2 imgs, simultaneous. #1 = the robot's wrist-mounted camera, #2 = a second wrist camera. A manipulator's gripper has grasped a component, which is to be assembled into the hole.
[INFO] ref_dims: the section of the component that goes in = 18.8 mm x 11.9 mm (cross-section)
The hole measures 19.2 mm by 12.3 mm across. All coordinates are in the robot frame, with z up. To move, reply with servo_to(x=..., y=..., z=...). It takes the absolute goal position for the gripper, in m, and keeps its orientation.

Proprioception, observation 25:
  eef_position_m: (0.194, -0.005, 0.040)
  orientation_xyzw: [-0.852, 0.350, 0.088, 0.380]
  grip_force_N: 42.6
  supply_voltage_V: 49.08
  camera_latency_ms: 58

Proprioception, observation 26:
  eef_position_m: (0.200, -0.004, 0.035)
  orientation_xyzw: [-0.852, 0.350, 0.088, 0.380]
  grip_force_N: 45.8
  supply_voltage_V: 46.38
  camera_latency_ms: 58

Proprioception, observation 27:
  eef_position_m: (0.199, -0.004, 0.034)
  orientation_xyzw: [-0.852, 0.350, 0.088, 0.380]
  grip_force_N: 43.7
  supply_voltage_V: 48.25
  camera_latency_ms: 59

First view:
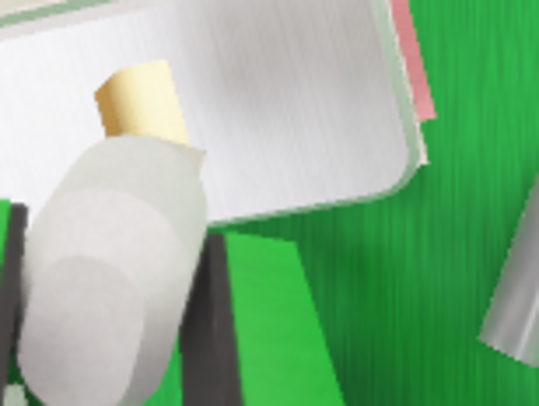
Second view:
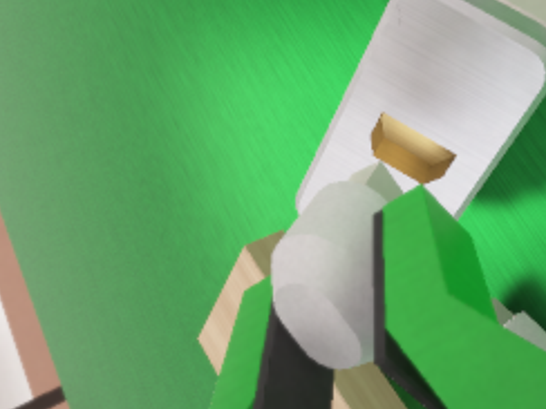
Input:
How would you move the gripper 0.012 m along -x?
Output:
servo_to(x=0.187, y=-0.004, z=0.034)
